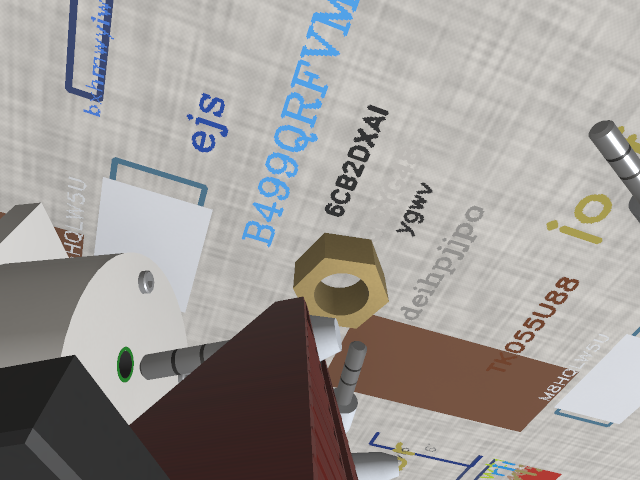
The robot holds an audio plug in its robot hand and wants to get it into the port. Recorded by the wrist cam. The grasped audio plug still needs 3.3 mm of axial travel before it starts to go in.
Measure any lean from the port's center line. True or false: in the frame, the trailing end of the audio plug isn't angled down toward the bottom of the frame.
True

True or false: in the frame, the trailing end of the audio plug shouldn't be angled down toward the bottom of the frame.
False

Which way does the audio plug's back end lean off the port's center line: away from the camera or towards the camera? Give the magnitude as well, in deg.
Towards, 6°

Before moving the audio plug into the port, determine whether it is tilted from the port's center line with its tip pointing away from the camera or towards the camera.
Away

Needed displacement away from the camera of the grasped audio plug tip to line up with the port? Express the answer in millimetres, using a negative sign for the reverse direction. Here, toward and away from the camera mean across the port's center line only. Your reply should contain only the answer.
-3.3

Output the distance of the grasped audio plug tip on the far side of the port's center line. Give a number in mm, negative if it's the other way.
3.3

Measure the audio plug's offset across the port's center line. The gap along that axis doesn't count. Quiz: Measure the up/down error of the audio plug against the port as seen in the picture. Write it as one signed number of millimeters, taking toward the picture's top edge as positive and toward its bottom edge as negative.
-1.1 mm
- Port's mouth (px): (125, 364)
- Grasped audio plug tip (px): (144, 367)
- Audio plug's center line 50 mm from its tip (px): (336, 334)
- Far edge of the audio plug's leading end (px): (148, 367)
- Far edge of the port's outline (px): (131, 364)
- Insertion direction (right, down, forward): [-0.99, 0.09, 0.07]
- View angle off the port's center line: 64°
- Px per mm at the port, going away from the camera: 1.9
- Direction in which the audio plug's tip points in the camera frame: [-0.97, 0.20, 0.14]
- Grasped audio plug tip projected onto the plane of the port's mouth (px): (131, 368)
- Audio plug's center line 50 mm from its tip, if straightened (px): (340, 353)
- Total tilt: 8°
